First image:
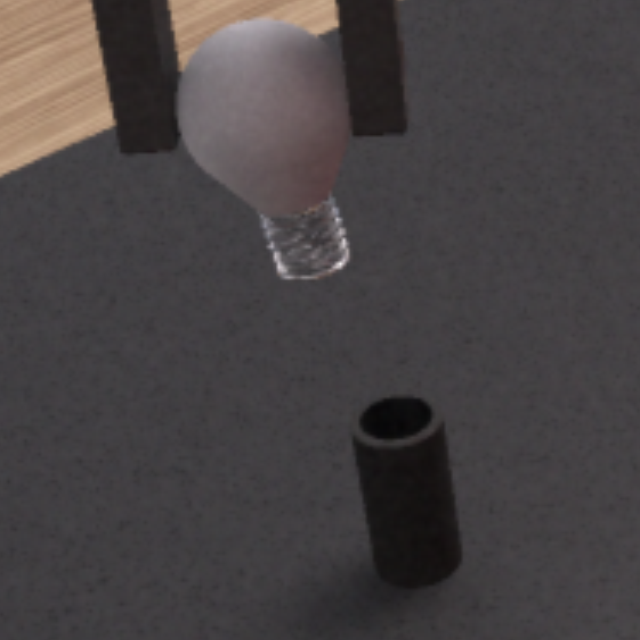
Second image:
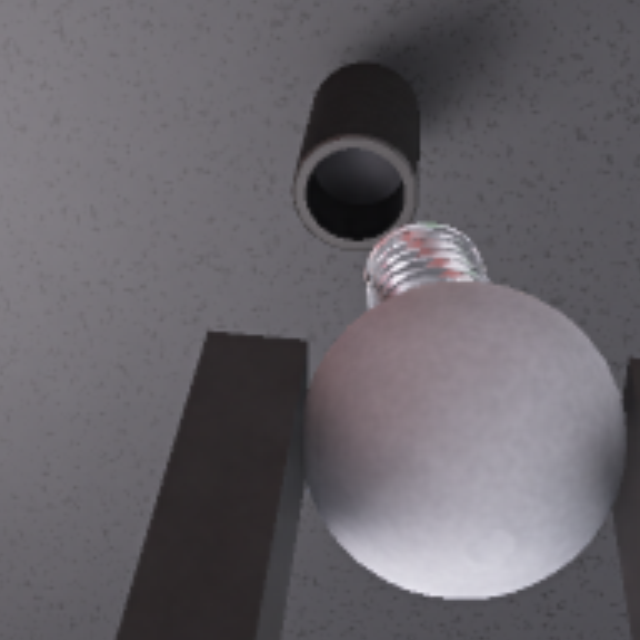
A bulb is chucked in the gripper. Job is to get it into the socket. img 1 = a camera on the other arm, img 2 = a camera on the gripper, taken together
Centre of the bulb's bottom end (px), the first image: [315, 265]
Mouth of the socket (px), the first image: [396, 417]
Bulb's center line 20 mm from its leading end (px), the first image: [279, 151]
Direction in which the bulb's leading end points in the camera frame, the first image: [0.19, 0.86, 0.47]
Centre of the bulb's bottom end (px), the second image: [422, 269]
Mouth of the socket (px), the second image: [355, 194]
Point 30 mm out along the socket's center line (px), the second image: [342, 300]
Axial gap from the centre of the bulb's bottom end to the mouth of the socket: 3.70 cm
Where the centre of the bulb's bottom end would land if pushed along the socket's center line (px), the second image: [422, 144]
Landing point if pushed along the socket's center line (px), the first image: [348, 448]
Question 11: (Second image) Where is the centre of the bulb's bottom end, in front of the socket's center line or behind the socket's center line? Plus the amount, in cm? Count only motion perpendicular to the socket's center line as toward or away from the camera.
In front, 0.75 cm
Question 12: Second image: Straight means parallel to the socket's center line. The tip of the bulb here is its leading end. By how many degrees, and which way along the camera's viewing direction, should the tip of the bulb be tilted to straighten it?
6° away from the camera
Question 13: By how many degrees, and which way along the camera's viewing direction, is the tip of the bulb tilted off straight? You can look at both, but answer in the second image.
6° toward the camera
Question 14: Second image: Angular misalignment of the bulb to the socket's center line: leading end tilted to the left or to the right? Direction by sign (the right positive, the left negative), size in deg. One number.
-7
